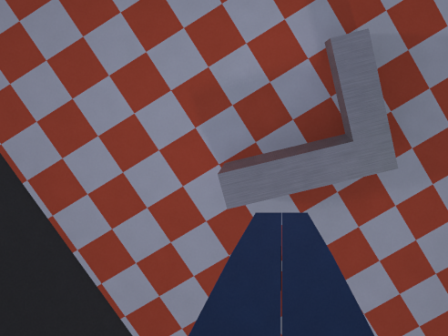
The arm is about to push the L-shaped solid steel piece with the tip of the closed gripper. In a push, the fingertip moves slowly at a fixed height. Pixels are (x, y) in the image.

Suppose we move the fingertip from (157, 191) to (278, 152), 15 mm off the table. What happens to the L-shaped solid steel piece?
It slides along with almost no turn.
